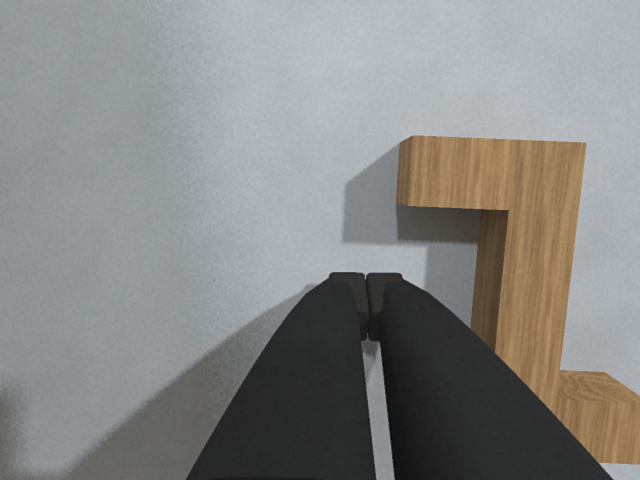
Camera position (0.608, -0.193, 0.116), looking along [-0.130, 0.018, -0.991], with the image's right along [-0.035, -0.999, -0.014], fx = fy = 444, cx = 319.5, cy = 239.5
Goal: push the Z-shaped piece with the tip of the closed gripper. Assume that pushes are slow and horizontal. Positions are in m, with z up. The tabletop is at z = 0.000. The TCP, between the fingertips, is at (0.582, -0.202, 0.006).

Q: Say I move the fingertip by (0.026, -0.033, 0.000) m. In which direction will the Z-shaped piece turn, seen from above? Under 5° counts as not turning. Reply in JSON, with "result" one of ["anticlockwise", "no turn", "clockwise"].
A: {"result": "clockwise"}
